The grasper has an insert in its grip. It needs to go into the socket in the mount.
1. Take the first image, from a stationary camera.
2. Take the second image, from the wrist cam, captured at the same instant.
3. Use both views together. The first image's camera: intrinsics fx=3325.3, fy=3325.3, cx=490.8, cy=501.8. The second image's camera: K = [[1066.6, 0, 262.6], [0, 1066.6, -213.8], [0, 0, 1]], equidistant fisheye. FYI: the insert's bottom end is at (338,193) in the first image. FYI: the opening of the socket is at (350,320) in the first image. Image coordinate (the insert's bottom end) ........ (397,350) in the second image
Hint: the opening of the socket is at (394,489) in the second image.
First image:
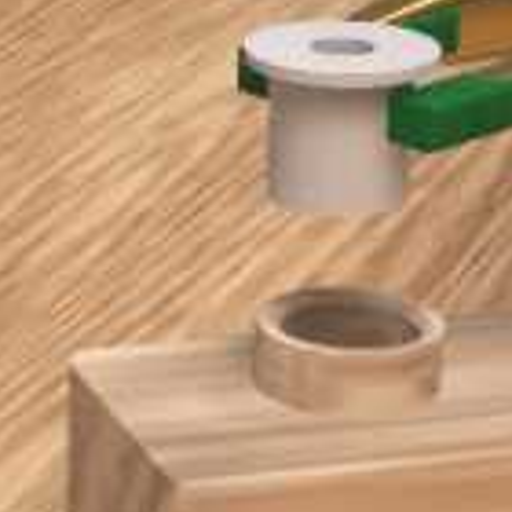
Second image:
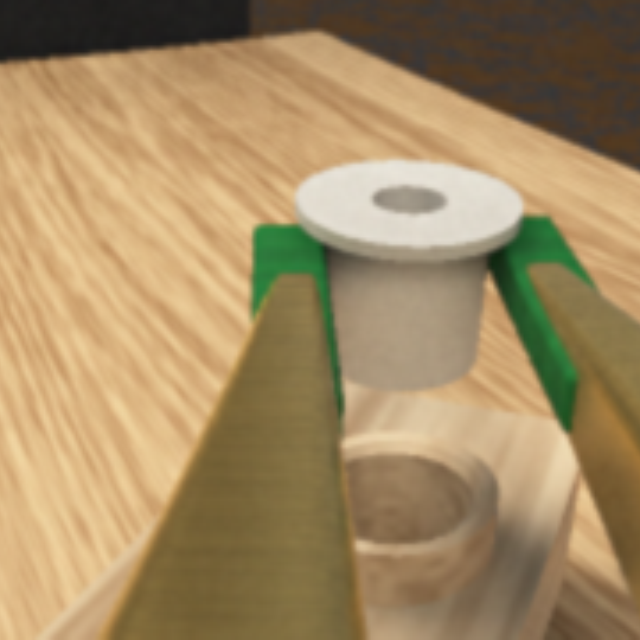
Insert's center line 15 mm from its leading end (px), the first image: (341,97)
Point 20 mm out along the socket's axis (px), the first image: (357,197)
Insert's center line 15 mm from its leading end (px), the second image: (405,253)
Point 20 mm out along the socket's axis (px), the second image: (401,375)
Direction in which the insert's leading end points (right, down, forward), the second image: [-0.03, 1.00, 0.01]
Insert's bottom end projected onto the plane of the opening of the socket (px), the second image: (390,471)
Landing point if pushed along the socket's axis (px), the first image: (331,327)

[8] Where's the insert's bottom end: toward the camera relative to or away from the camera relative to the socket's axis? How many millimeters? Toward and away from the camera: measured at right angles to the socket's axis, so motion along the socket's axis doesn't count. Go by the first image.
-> Toward, 3 mm

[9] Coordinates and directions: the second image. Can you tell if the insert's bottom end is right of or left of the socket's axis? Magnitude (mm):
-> Left, 1 mm
